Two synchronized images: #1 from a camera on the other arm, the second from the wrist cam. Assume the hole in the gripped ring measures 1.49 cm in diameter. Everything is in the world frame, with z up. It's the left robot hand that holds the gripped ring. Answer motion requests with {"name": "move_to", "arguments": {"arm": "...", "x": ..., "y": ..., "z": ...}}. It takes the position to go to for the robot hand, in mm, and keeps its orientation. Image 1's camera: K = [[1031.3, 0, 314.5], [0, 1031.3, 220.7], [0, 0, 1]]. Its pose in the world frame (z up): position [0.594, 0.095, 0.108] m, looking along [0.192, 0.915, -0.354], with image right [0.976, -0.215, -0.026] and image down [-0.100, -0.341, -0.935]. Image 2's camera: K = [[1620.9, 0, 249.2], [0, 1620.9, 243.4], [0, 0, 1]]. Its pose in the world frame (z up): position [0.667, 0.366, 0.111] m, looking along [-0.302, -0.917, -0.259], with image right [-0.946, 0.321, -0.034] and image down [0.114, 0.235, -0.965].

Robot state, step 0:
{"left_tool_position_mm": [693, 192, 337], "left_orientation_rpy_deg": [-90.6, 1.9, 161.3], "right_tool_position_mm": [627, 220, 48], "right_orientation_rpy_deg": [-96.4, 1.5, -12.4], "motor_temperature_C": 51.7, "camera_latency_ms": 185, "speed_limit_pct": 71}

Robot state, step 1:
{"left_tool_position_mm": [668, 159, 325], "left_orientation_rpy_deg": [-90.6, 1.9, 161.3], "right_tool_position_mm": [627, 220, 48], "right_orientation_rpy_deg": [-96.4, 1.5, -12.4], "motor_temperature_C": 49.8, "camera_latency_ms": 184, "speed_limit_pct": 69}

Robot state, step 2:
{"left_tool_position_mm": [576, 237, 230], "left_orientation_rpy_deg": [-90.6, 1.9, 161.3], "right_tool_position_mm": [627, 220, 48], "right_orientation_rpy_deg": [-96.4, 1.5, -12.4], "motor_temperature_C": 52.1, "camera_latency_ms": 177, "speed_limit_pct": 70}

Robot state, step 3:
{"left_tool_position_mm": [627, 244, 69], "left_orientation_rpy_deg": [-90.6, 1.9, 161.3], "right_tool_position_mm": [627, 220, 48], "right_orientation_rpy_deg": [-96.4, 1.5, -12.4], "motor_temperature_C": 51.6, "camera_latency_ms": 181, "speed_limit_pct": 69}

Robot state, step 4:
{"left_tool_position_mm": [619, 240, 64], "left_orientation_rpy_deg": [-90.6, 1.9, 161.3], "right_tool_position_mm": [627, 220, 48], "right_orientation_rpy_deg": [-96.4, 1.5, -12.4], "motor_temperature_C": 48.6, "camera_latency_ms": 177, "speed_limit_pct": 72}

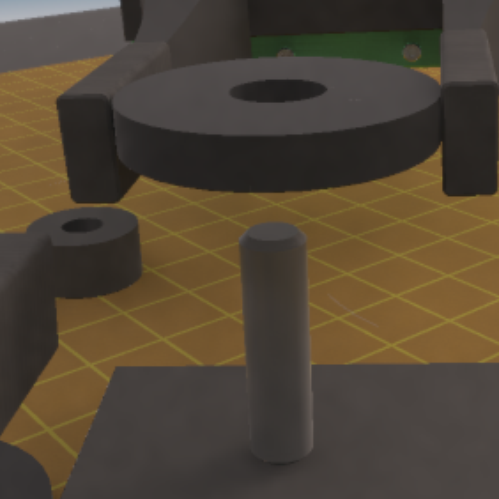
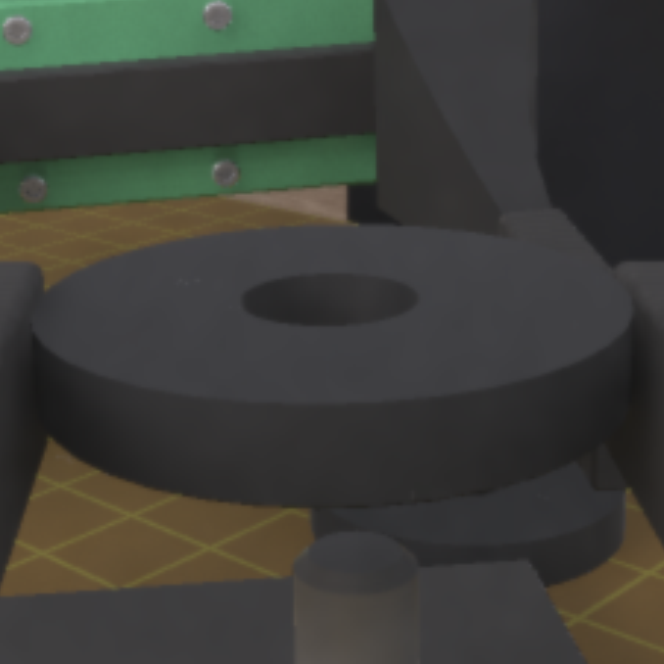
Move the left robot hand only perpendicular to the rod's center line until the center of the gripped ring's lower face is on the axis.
{"name": "move_to", "arguments": {"arm": "left", "x": 617, "y": 241, "z": 64}}

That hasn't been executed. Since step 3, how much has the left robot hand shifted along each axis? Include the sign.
[-8, -4, -5]

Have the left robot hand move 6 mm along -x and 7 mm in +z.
{"name": "move_to", "arguments": {"arm": "left", "x": 613, "y": 240, "z": 71}}
